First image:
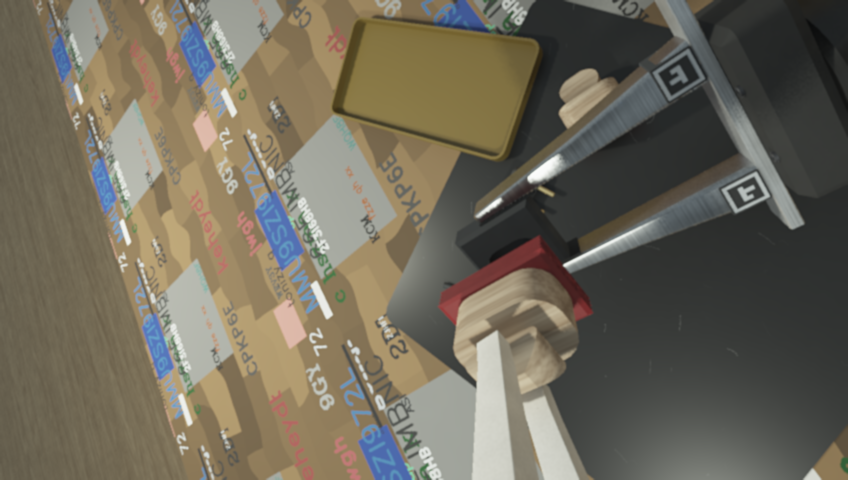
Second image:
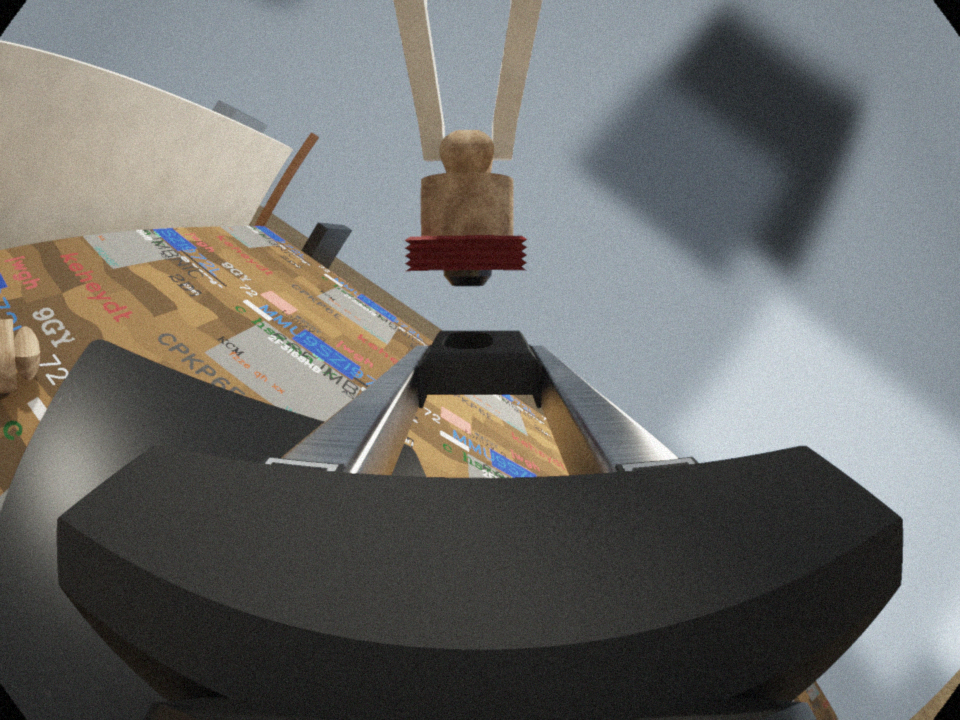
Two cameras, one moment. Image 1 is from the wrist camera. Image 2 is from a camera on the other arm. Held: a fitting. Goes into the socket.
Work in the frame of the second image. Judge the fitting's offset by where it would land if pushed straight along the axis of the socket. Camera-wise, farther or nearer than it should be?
Farther

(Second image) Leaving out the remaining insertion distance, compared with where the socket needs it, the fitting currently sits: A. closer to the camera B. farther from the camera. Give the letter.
B

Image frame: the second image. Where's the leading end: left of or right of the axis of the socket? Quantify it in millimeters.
0.2 mm right

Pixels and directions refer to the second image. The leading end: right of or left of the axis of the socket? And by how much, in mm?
0.2 mm right

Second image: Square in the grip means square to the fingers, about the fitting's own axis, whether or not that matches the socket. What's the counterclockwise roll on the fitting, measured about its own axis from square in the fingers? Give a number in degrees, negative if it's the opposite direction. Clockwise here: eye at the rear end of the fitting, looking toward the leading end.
0.0

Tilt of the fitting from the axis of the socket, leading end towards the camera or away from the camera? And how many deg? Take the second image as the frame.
0.0 deg
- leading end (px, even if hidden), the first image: [512, 287]
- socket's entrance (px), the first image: [516, 260]
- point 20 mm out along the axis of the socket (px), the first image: [517, 281]
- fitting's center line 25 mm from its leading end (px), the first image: [513, 318]
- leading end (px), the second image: [468, 284]
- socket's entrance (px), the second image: [468, 339]
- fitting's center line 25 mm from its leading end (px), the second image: [467, 226]
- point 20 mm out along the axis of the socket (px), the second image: [467, 293]
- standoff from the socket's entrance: 23.4 mm
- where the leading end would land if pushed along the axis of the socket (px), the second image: [468, 338]
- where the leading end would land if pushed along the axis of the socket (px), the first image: [512, 262]

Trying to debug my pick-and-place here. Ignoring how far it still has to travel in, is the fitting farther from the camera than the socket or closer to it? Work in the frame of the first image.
Farther

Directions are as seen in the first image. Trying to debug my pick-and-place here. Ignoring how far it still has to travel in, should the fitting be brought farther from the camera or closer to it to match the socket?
Closer
